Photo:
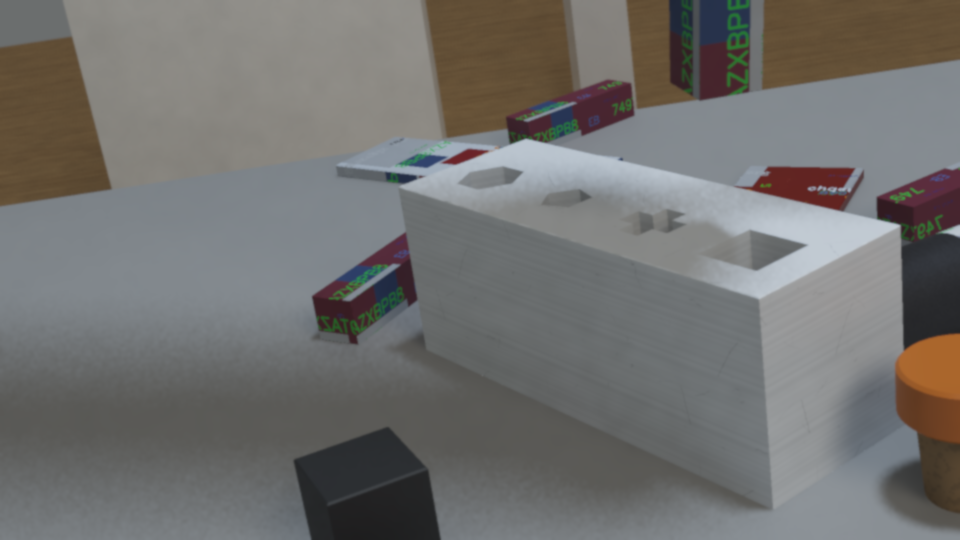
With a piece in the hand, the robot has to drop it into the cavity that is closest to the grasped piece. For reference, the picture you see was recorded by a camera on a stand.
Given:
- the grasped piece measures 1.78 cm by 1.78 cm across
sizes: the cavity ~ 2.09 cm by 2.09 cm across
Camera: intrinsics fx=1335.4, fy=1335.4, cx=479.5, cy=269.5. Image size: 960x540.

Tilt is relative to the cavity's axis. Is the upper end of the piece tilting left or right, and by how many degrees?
Right, 4 degrees
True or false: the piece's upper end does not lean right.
false
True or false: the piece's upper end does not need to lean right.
true
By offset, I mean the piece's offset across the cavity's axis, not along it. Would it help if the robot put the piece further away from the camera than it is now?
No
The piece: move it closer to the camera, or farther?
Closer
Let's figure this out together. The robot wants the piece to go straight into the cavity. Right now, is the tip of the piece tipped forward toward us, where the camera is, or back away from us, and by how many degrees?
Back away from us, 2 degrees.
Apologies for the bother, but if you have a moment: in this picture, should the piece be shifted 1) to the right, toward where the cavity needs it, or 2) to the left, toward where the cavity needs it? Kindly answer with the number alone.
1
